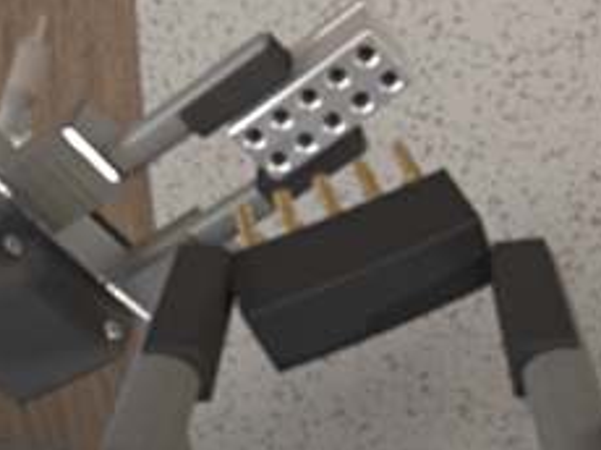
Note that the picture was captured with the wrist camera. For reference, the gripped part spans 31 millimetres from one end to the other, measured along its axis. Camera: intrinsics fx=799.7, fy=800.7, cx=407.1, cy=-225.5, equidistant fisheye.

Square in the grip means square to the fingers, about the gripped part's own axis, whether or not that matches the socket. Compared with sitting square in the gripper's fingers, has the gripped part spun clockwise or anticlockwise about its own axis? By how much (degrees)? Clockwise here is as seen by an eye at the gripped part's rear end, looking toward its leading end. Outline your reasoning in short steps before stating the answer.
Across its leading end, its midline runs from (242, 227) to (410, 160)
Square in the fingers, that would run from (236, 210) to (413, 176)
So it's rolled about 14° anticlockwise
Final answer: anticlockwise, 14°

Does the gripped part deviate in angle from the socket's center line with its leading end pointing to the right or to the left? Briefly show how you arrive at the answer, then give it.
Leading end at (326, 194)
30 mm back along its center line: (375, 298)
If it were straight, that would be at (332, 295)
The difference has a component of 43.7 px to the right
At about 6.27 px/mm, that's 43.7 / 6.27 = 7.0 mm
Its rear end leans asin(7.0 / 30) = 13° that way, so its leading end points to the left
Final answer: left

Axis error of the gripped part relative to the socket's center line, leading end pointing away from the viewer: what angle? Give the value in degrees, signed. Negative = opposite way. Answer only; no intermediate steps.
-4

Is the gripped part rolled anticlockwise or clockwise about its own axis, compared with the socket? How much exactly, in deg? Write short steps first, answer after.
Across its leading end, its midline runs from (242, 227) to (410, 160)
Matched to the socket, that would run from (260, 247) to (395, 138)
So it's rolled about 22° clockwise
Final answer: clockwise, 22°

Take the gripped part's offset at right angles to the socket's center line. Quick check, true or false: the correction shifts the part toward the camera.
True

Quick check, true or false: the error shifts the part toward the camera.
False

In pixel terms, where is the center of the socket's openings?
(320, 110)

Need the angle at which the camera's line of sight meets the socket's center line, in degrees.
28°

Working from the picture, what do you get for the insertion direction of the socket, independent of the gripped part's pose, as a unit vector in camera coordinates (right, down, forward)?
[-0.12, -0.08, 0.99]

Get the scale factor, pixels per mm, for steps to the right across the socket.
4.6

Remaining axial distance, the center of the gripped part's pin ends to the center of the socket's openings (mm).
25.8 mm

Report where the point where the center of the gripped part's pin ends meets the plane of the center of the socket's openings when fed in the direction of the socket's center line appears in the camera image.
(323, 130)
